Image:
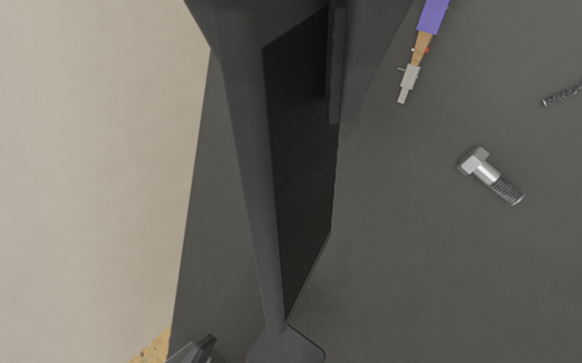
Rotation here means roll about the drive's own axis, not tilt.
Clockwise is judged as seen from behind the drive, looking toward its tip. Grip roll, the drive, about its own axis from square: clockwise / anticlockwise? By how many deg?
23° clockwise

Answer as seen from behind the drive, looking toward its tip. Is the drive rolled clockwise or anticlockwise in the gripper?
Clockwise

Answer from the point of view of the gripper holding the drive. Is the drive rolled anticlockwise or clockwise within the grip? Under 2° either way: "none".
Clockwise

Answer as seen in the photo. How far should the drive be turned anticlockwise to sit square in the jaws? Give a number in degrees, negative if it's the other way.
23
